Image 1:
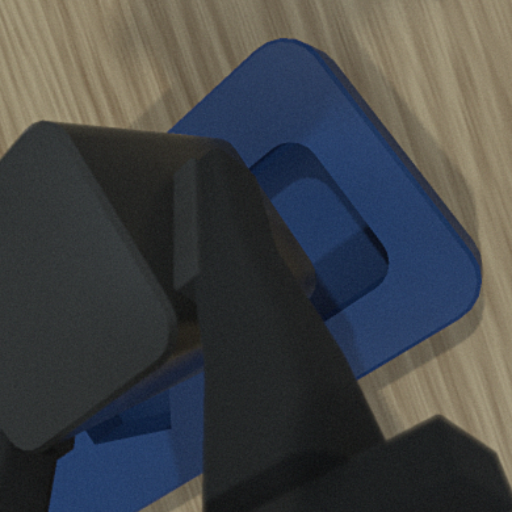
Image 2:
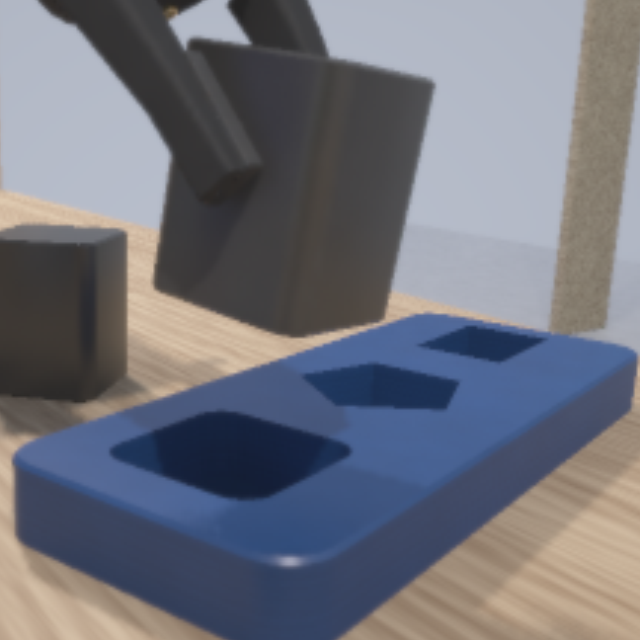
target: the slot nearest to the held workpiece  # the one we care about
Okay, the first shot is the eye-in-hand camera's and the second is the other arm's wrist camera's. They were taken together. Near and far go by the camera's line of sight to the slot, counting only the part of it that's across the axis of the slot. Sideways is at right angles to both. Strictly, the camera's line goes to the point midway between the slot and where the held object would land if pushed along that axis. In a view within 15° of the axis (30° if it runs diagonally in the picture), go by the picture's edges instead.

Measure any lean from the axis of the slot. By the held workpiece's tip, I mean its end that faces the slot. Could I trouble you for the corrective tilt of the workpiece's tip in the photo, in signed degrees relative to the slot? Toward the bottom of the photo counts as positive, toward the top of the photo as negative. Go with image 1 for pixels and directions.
-6°

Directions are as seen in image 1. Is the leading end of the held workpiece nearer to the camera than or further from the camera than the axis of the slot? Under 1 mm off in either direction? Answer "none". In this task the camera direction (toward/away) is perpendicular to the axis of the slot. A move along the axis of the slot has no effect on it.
further

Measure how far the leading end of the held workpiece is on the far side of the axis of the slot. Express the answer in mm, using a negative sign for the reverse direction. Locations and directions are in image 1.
+4.4

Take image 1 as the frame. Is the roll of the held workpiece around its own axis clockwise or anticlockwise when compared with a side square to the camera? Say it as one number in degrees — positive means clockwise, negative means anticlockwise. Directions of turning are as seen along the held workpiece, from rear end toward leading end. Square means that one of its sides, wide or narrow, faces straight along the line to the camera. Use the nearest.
-24

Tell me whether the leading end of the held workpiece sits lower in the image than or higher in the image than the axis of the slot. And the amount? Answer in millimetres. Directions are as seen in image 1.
higher, 6.1 mm

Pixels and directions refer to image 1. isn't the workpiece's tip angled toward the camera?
yes
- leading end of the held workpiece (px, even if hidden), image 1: (205, 257)
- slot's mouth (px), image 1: (280, 248)
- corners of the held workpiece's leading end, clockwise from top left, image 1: (108, 235), (220, 131), (323, 284), (192, 375)
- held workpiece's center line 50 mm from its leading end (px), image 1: (45, 291)
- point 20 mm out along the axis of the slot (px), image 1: (256, 262)
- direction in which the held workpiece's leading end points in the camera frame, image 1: [0.51, -0.10, 0.85]
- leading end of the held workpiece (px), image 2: (269, 304)
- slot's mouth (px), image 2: (232, 450)
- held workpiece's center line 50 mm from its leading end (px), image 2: (311, 73)
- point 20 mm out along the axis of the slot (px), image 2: (234, 367)
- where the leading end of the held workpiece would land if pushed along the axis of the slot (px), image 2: (263, 453)
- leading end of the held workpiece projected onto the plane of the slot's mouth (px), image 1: (257, 235)

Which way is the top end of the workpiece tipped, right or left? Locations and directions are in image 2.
It's tipped right.
